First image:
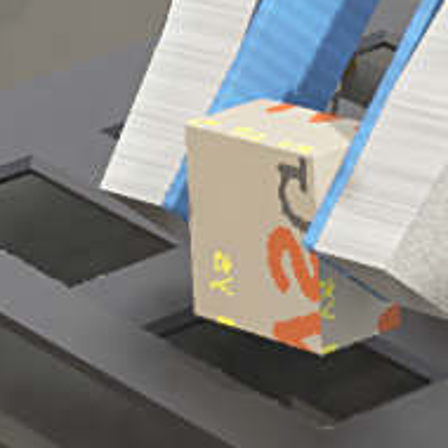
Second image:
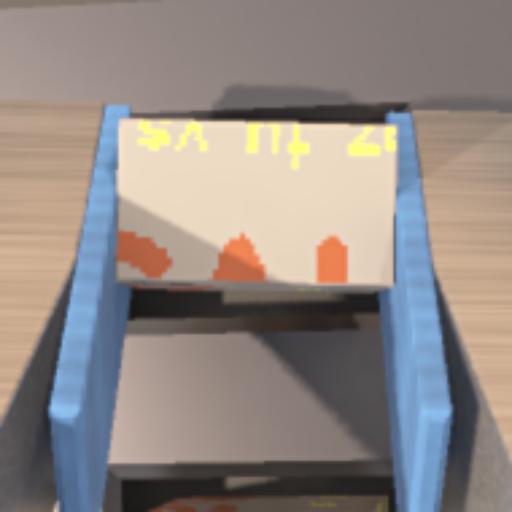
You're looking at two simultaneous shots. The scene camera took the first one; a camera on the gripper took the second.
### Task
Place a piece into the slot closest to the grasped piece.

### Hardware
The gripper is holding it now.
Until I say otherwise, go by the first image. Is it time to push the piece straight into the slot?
No. Tilt the piece's rear end 8.2° to the right and 8.0° toward the viewer, pivoting on its leading end. Turn it 2.3° anticlockwise, as seen from its rear end. Then push it straight in.
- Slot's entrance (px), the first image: [294, 351]
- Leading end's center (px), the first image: [295, 320]
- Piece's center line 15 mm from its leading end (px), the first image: [289, 184]
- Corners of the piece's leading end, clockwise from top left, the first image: [194, 315], [271, 287], [399, 326], [321, 355]
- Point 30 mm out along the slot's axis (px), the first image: [324, 92]
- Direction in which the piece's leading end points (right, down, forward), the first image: [0.12, 0.93, 0.34]
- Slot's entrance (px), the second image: [255, 219]
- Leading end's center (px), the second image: [257, 223]
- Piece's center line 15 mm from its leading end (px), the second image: [257, 209]
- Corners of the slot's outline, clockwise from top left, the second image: [115, 129], [395, 118], [400, 312], [116, 320]
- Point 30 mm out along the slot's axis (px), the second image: [161, 185]
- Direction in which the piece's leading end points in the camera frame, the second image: [-0.08, 0.09, 0.99]
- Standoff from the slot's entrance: 3.1 mm
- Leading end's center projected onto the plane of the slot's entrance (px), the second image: [264, 226]
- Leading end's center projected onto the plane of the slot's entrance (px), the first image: [292, 346]
